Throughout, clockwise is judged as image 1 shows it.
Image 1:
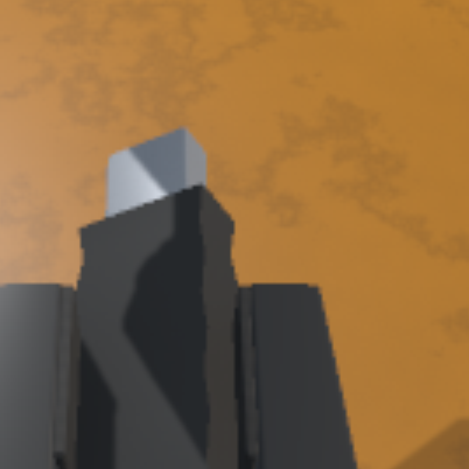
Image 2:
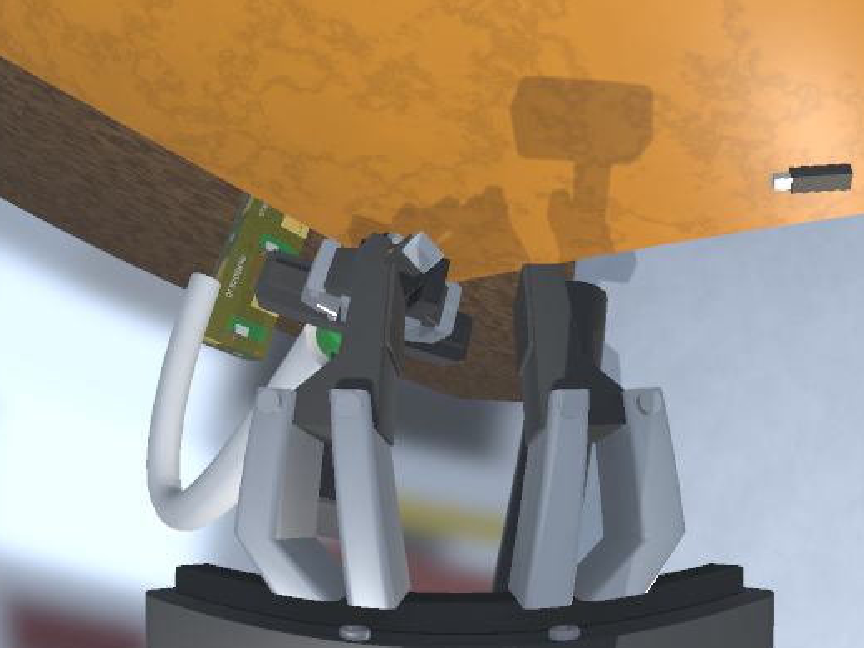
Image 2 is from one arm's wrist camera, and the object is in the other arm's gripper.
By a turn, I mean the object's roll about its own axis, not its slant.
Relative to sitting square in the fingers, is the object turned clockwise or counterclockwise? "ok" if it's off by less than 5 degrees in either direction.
counterclockwise
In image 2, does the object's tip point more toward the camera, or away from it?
toward
